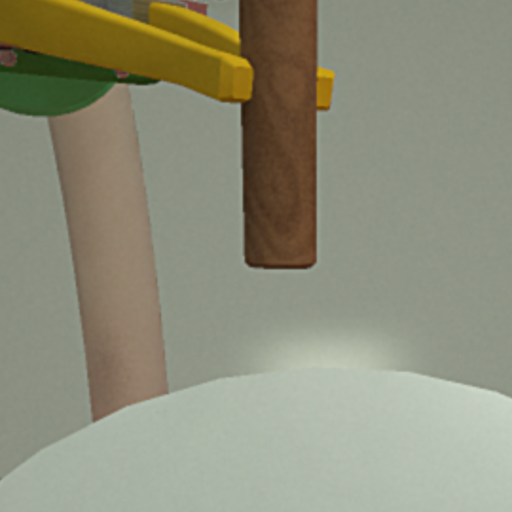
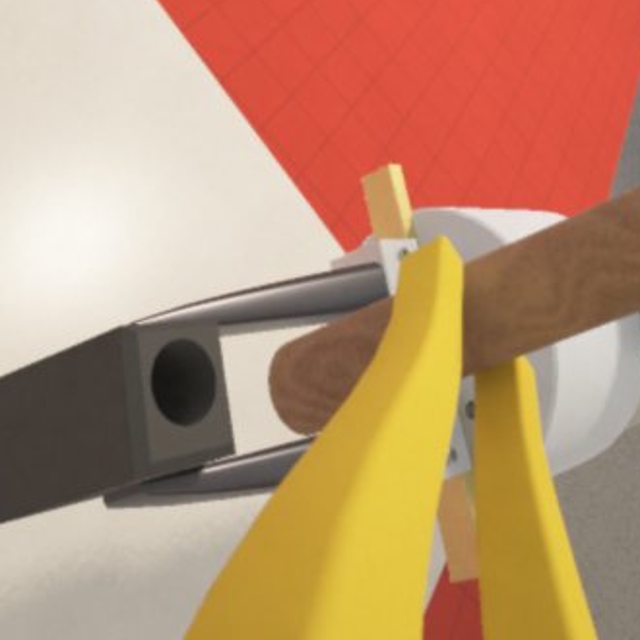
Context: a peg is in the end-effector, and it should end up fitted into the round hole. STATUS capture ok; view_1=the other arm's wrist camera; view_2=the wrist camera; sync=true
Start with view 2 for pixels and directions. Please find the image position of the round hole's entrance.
[184, 381]
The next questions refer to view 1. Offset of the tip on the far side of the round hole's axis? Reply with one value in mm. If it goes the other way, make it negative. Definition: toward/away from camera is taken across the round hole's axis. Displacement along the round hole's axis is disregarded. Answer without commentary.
2.1
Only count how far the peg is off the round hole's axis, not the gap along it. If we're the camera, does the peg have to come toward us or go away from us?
toward us
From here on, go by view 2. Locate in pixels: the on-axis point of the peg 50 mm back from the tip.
[548, 285]
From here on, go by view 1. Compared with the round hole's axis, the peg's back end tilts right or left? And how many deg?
Right, 2°
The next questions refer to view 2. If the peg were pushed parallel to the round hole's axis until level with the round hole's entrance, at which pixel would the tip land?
[181, 428]
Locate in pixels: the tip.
[297, 388]
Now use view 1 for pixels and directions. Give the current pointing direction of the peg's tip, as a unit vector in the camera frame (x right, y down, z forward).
[-0.02, 0.97, 0.25]
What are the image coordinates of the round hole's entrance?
[322, 394]
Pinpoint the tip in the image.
[280, 267]
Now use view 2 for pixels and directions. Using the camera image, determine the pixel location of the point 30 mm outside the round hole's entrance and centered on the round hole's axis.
[307, 335]
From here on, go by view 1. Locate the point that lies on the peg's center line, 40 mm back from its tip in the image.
[278, 60]
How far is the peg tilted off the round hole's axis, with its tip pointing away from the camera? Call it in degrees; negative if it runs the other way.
-2
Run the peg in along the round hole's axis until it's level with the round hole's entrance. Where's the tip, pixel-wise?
[286, 392]
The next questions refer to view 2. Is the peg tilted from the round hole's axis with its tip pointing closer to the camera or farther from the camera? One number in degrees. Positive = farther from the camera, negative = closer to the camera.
1
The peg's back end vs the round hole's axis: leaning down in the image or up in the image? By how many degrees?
Up, 2°
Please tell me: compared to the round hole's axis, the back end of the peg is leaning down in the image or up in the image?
Up
